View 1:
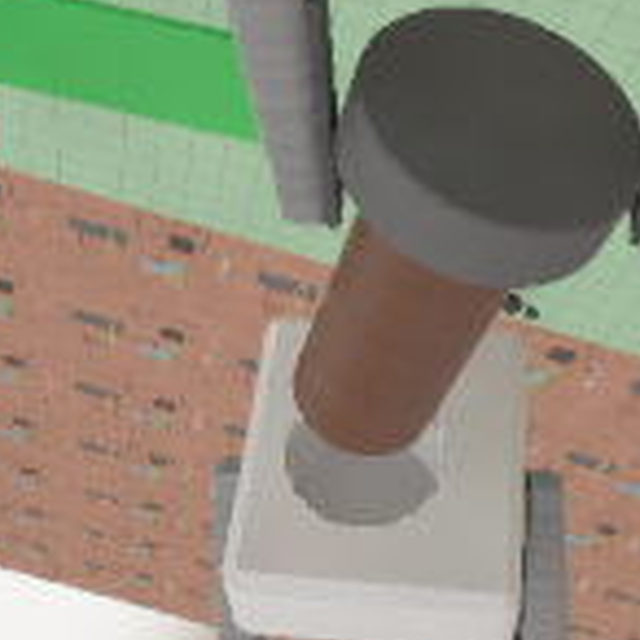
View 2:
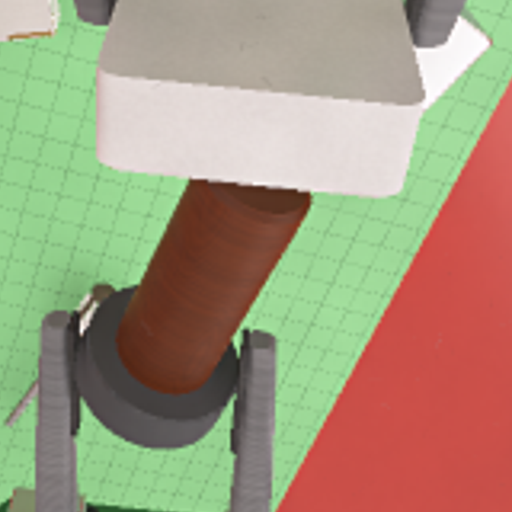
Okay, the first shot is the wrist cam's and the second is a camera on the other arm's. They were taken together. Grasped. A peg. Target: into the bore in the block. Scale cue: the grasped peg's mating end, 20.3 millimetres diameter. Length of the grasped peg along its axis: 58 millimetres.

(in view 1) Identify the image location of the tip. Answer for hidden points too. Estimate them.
[361, 395]

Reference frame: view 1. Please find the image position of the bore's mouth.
[366, 453]

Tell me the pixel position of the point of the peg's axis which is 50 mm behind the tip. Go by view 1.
[480, 159]

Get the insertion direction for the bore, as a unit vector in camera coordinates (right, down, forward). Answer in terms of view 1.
[0.02, 0.61, 0.79]

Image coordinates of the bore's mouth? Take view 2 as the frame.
[266, 102]

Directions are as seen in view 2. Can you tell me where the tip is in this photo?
[258, 174]

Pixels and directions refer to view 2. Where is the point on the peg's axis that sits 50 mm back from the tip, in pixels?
[162, 354]

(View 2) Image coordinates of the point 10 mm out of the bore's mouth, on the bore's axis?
[259, 152]

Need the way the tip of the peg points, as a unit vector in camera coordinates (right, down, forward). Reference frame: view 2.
[0.34, -0.78, -0.53]

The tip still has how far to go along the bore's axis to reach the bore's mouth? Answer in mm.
15.0 mm

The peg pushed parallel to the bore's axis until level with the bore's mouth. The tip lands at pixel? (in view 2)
[269, 100]

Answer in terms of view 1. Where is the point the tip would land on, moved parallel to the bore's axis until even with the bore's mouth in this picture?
[364, 449]

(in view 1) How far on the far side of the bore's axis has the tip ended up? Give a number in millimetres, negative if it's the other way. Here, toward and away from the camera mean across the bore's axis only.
+0.6

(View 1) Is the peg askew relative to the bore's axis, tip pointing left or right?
Left

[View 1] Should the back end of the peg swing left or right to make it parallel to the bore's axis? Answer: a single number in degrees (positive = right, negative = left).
-16

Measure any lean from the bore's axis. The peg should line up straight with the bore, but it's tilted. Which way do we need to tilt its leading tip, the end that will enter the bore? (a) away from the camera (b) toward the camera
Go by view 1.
b

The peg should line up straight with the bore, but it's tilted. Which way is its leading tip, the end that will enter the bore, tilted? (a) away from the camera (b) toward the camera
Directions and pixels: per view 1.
a

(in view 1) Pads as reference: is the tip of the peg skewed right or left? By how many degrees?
Left, 17°
